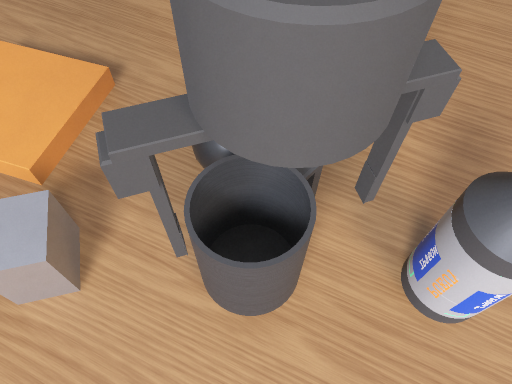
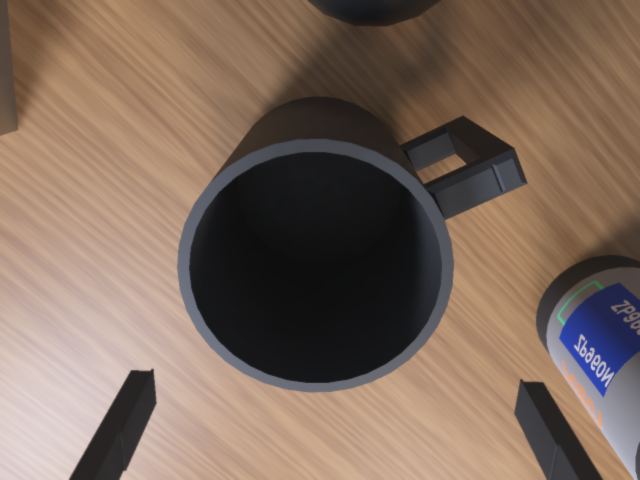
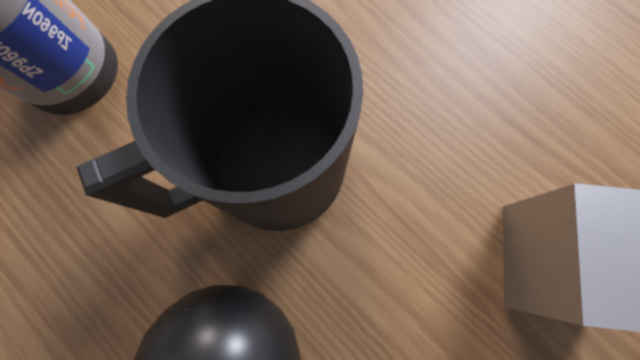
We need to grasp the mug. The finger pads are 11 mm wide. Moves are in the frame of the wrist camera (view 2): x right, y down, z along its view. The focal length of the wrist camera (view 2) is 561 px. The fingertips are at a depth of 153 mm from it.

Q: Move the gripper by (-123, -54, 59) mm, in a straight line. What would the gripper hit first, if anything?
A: The mug

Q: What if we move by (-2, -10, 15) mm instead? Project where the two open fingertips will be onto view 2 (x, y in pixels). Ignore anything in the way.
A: (161, 340) and (491, 349)

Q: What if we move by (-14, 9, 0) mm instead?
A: (104, 417) and (466, 427)
